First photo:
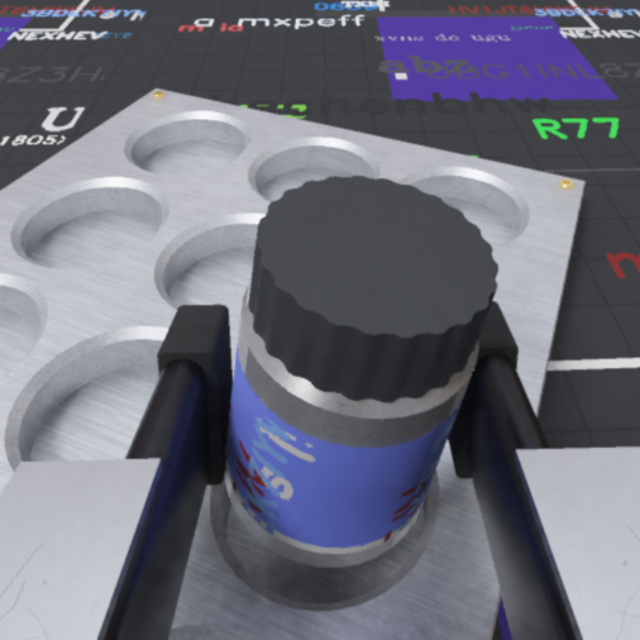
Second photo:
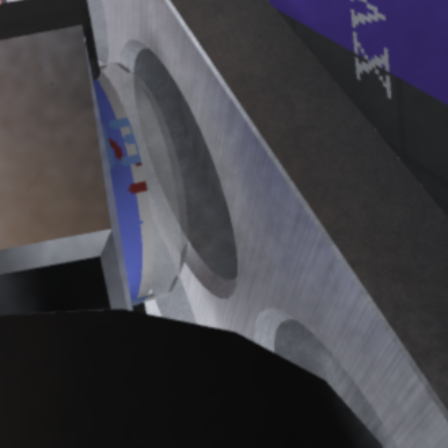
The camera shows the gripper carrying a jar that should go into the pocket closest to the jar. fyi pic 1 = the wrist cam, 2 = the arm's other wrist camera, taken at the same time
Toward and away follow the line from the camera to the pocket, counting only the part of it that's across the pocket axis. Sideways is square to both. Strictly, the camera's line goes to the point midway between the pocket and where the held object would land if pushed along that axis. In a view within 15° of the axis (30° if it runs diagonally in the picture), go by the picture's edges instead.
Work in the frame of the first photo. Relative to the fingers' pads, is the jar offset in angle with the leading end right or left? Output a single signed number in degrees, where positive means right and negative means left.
-9.1

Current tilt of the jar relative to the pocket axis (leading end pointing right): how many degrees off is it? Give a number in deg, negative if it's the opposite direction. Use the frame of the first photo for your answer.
-9.1

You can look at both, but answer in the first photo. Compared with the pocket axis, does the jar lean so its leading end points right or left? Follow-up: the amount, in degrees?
left, 9.1 deg

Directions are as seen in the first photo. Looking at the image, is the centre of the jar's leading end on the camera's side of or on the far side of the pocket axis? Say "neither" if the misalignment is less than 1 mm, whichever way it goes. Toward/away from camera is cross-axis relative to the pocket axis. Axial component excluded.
neither
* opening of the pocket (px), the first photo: (325, 484)
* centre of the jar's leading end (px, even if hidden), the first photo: (325, 468)
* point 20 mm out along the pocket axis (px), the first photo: (324, 415)
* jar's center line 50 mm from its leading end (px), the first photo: (375, 258)
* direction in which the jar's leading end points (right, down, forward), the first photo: [-0.18, 0.84, 0.51]
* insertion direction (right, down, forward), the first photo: [-0.02, 0.85, 0.53]
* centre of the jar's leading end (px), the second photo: (143, 171)
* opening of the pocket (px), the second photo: (170, 163)
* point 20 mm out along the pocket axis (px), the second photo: (55, 206)
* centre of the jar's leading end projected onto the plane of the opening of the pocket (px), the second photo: (169, 162)
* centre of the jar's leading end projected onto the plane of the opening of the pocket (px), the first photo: (325, 482)

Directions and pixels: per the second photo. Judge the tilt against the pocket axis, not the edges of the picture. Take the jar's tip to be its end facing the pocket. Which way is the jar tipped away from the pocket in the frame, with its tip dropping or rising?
dropping

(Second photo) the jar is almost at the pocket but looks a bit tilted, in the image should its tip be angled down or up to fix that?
its tip should be angled up.
